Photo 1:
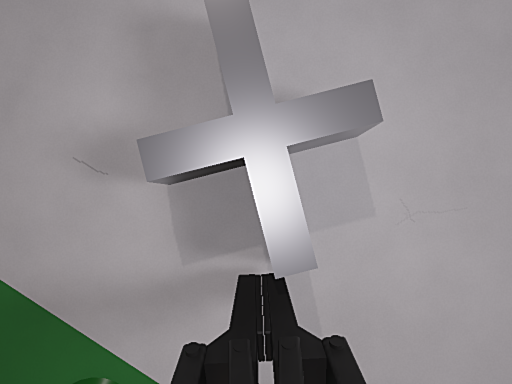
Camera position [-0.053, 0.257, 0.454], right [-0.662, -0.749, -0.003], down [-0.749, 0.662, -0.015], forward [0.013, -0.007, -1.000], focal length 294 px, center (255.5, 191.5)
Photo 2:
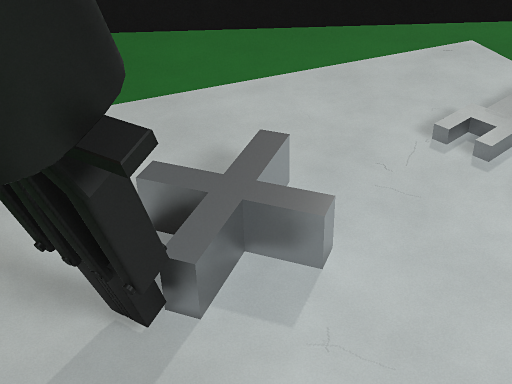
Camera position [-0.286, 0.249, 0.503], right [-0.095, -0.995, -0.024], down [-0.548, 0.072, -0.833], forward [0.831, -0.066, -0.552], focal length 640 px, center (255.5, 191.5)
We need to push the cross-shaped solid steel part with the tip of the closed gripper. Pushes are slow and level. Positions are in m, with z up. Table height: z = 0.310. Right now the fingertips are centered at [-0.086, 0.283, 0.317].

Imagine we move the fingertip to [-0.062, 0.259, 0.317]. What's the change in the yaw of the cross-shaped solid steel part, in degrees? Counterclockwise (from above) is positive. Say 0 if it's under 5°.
6

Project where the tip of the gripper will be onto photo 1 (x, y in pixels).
[266, 211]

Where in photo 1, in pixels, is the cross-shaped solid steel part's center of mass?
[259, 138]

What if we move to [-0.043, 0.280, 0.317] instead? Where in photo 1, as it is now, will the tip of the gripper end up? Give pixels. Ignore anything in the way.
[204, 211]

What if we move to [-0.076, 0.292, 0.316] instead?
[233, 282]

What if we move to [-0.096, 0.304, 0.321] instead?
[243, 336]
